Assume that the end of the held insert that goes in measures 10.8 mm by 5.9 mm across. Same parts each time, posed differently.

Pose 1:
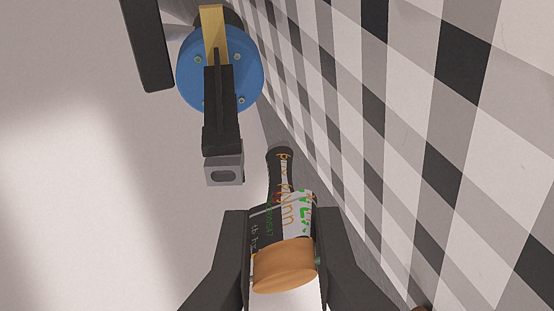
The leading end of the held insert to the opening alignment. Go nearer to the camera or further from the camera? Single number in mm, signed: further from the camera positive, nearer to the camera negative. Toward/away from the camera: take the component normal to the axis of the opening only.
21.4

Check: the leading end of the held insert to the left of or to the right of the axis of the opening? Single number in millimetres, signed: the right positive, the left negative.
25.5

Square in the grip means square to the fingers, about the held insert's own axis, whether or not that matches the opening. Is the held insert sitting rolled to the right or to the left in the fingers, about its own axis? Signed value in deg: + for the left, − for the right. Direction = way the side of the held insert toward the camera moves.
25

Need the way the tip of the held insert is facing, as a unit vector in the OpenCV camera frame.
[-0.02, -0.63, 0.78]

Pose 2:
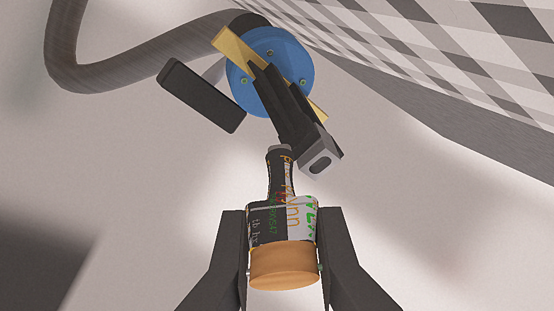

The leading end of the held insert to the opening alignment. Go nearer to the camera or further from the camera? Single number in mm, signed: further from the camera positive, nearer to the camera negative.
20.6

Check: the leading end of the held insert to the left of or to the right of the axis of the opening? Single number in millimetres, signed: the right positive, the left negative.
-16.3

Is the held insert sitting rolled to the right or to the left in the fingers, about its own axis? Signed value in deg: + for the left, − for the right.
7

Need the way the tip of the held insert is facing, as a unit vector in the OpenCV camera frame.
[-0.02, -0.61, 0.79]

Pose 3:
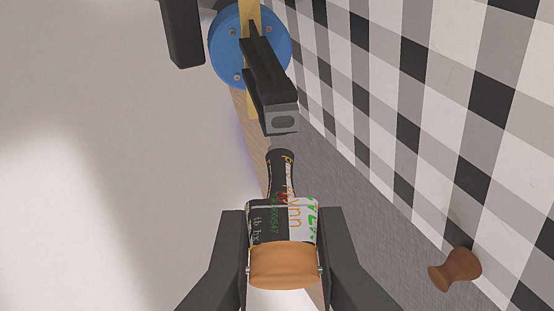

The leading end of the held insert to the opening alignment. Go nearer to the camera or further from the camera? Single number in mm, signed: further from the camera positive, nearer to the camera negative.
3.5

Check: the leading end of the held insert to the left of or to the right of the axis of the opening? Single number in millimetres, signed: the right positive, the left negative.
-4.3

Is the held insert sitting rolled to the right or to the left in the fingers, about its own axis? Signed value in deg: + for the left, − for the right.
0

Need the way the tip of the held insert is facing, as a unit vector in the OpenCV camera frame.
[-0.02, -0.61, 0.79]
